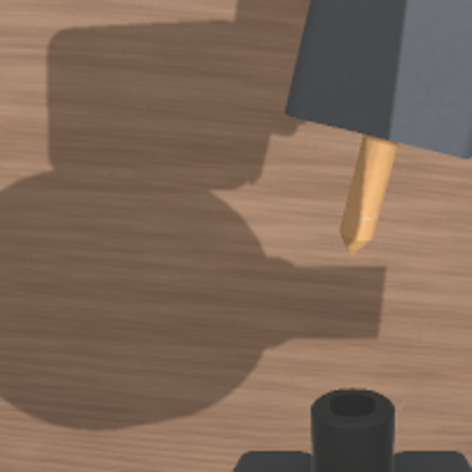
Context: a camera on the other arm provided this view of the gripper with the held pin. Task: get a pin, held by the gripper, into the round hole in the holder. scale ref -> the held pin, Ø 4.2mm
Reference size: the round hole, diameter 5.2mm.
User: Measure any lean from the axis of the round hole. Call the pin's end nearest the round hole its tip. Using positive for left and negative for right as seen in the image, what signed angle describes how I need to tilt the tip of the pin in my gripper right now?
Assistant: -14°
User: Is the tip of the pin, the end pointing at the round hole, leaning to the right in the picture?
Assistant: No
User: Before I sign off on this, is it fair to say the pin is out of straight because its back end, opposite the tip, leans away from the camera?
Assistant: No
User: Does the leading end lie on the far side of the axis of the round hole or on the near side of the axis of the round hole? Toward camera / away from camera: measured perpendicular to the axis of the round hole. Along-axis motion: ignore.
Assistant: far side
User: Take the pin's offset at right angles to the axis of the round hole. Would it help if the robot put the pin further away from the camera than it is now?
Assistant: No
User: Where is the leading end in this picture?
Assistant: [351, 252]
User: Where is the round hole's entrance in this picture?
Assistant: [352, 405]
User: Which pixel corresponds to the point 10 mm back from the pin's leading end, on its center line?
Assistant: [371, 176]
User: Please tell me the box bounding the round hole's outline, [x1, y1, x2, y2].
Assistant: [327, 394, 377, 416]
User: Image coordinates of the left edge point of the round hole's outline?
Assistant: [327, 405]
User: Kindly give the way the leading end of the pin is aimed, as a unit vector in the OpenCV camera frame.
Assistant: [-0.24, 0.87, 0.43]
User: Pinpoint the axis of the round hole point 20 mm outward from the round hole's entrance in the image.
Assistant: [352, 217]
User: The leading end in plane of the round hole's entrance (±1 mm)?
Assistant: no
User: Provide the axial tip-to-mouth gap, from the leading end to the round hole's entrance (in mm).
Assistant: 10
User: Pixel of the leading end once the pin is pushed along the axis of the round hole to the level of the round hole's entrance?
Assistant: [351, 328]
